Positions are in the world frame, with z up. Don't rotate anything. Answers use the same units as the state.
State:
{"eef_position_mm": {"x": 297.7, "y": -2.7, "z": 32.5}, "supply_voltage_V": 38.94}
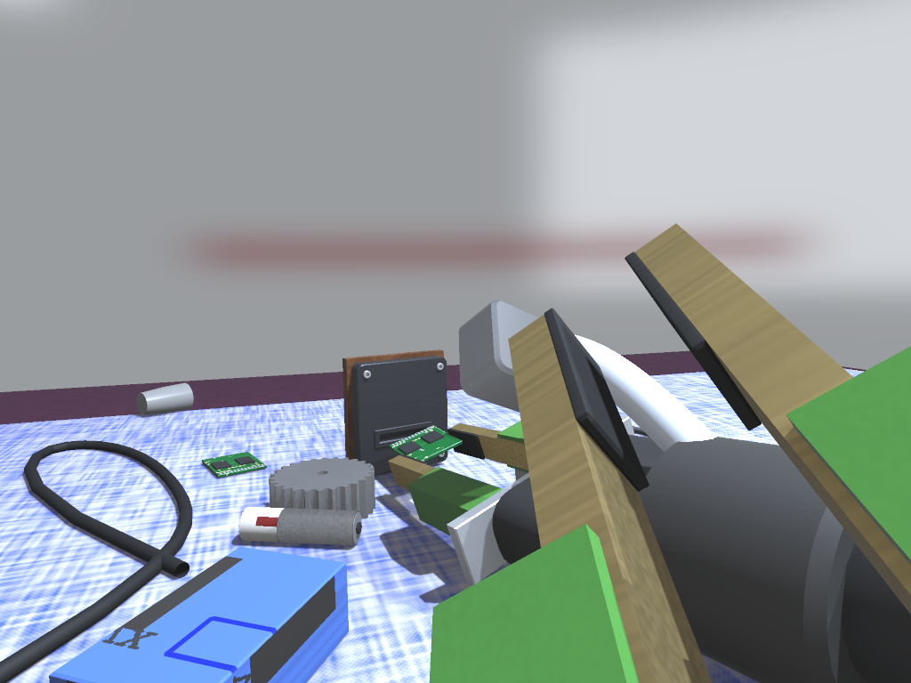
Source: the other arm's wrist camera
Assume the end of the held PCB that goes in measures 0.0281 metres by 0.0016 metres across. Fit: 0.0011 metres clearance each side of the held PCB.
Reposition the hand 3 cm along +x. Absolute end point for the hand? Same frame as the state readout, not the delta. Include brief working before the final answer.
Now at {"x": 297.7, "y": -2.7, "z": 32.5}
Move by {"x": 30.0, "y": 0.0, "z": 0.0}
x: 297.7 + 30.0 = 327.7
y: -2.7 + 0.0 = -2.7
z: 32.5 + 0.0 = 32.5
=> {"x": 327.7, "y": -2.7, "z": 32.5}
